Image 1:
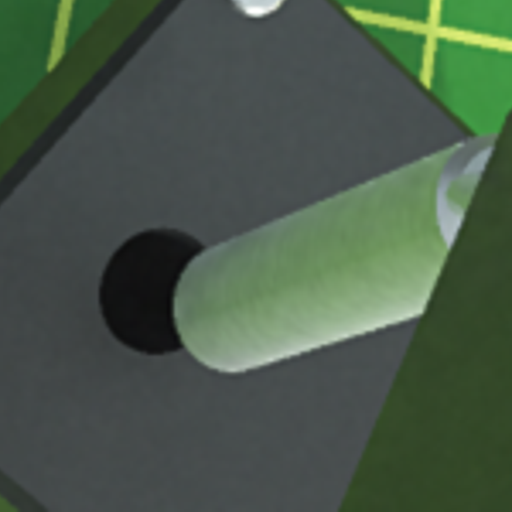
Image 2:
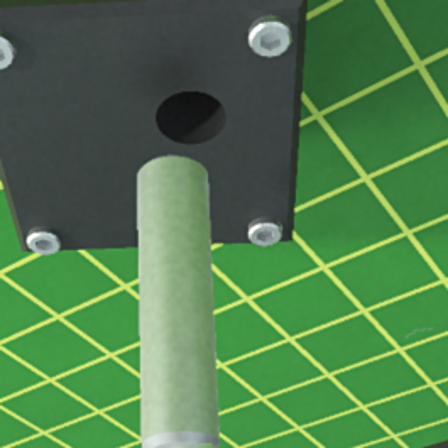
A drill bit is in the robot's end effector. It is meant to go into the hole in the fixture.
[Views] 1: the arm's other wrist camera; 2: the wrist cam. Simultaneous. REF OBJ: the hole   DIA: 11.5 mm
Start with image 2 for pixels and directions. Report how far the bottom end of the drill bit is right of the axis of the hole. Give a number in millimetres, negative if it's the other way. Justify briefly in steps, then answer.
Leading end at (172, 171), hole at (190, 118)
Gap along the axis ≈ 11.5 mm
Pushed straight in, it lands at (172, 119)
Its miss has a component of 18.7 px left
Scale that way ≈ 6.16 px/mm
Offset = 18.7 / 6.16 = 3.0 mm
Answer: -3.0
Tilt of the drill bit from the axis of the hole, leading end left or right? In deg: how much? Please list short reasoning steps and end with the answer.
Leading end at (172, 171)
30 mm back along its center line: (177, 345)
If it were straight, that would be at (173, 328)
The difference has a component of 4.2 px right
At about 6.94 px/mm, that's 4.2 / 6.94 = 0.6 mm
Its back end leans asin(0.6 / 30) = 1° that way, so its leading end points left
Answer: left, 1 degree
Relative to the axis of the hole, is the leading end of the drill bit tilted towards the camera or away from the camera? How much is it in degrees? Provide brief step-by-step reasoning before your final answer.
Leading end at (172, 171)
30 mm back along its center line: (177, 345)
If it were straight, that would be at (173, 328)
The difference has a component of 19.2 px away from the camera
At about 3.97 px/mm, that's 19.2 / 3.97 = 4.8 mm
Its back end leans asin(4.8 / 30) = 9° that way, so its leading end points towards the camera
Answer: towards, 9 degrees
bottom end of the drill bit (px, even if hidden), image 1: (227, 309)
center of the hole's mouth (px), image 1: (160, 290)
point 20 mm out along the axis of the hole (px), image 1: (237, 283)
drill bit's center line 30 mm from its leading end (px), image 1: (396, 246)
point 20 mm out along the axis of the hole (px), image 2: (192, 212)
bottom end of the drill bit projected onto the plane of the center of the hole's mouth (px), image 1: (183, 312)
